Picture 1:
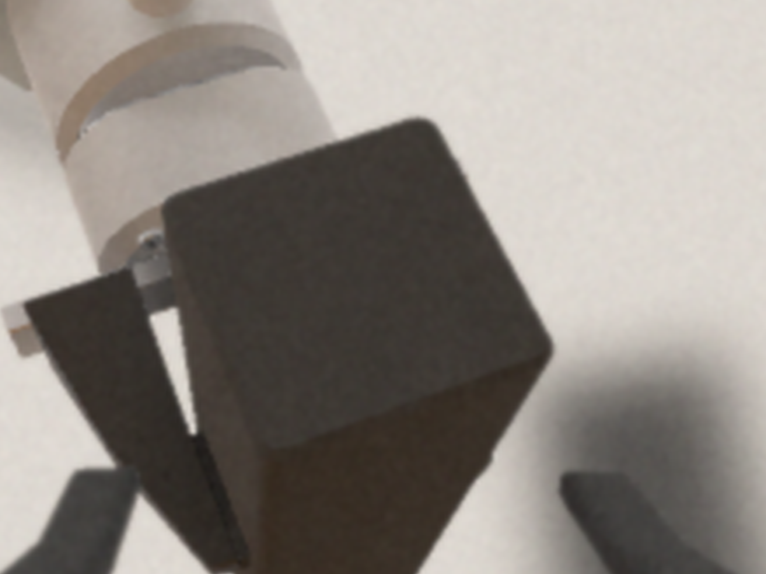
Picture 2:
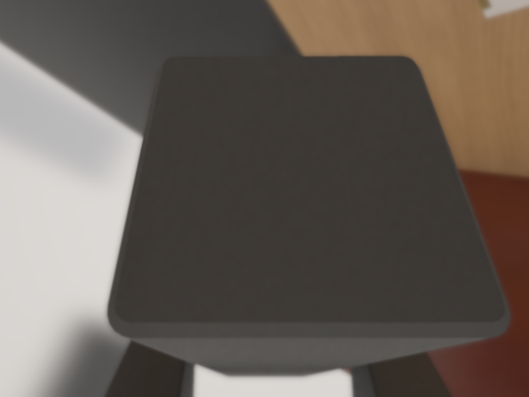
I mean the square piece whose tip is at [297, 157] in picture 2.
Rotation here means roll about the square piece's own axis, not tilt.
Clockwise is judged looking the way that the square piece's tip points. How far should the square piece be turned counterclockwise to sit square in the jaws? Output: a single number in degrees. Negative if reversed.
0.0
